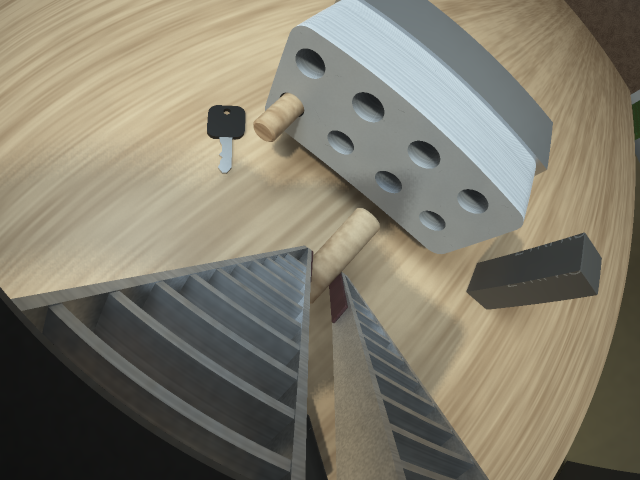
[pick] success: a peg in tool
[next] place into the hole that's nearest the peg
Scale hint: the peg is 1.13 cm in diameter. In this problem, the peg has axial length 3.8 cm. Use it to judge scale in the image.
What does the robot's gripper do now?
Tilt the peg's tail end 9° right and 16° towards the camera, pivoting on its leading end. Shift the peg 1 mm left and 8 mm away from the camera. Then guide it straight in.
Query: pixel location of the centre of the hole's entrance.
(388, 182)
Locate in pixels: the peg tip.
(369, 217)
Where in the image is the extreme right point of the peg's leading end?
(379, 225)
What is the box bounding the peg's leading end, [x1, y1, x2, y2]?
[360, 207, 379, 225]
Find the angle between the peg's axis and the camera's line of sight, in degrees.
75
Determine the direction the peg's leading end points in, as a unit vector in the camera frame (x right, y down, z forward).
[0.67, -0.73, 0.10]
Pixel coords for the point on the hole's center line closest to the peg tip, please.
(361, 223)
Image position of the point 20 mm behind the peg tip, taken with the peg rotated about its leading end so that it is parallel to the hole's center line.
(342, 259)
